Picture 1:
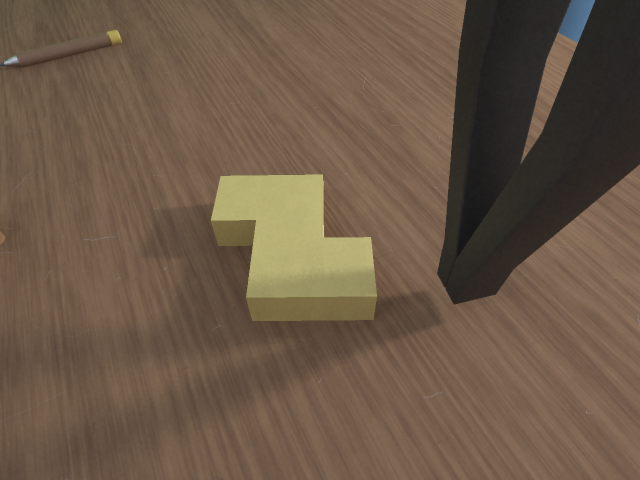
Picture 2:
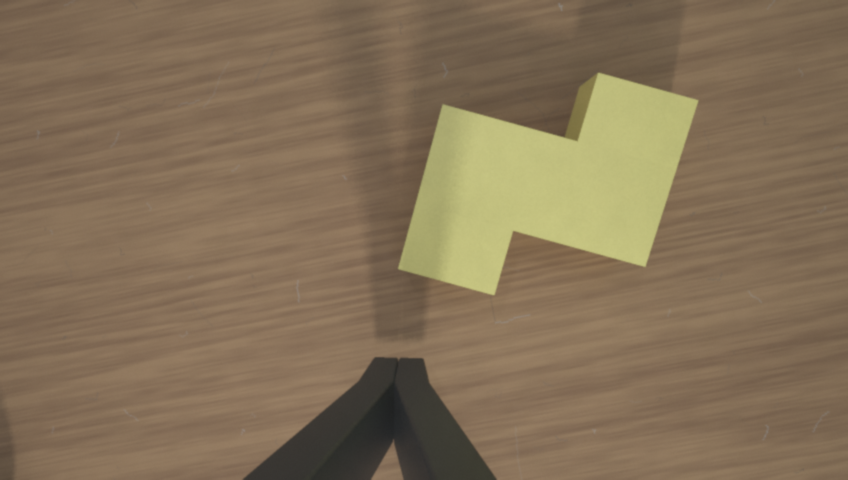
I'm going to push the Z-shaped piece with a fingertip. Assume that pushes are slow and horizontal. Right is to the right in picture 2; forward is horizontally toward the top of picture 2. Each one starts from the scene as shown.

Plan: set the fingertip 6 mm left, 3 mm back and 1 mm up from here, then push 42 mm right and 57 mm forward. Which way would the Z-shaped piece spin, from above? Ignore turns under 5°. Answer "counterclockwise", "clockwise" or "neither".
neither

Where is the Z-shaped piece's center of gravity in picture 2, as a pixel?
(538, 187)

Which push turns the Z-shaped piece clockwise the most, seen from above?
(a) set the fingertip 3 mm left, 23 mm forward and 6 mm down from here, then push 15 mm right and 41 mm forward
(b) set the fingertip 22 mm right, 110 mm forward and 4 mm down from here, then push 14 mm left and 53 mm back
(a)

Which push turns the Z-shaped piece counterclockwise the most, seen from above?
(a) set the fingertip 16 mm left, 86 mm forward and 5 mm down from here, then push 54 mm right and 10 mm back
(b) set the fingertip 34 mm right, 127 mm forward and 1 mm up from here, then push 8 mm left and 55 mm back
(b)

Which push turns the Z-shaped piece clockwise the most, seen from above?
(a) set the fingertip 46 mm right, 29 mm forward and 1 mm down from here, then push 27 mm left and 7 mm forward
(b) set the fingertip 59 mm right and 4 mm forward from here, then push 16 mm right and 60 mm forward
(a)
